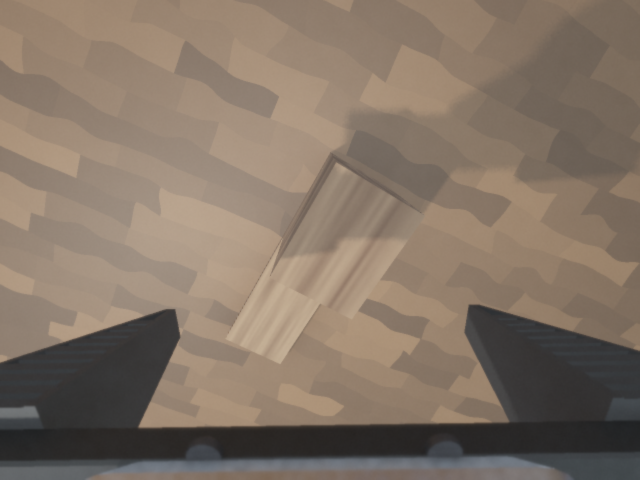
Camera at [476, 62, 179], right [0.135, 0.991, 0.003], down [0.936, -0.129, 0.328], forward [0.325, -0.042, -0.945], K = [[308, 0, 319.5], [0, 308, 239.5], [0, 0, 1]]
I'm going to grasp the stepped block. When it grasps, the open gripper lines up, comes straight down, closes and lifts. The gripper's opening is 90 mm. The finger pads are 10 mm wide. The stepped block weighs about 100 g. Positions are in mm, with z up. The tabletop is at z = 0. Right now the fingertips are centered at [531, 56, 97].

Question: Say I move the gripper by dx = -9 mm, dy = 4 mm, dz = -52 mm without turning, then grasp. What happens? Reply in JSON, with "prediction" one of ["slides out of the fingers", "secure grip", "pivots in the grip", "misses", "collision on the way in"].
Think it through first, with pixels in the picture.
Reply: Open fingertips: [229, 238] and [424, 235]
Their height above the table: 44 mm
Way in: clear.
The fingers overlap it by 19 mm from their tips.
Width at the pads: 56 mm
Once gripped, the pads press on it about 10° from head-on.
Weight: about 100 g
Center of mass: [326, 243], 10 mm horizontally from the middle of where it's gripped
The pads can hold that.
Answer: {"prediction": "secure grip"}
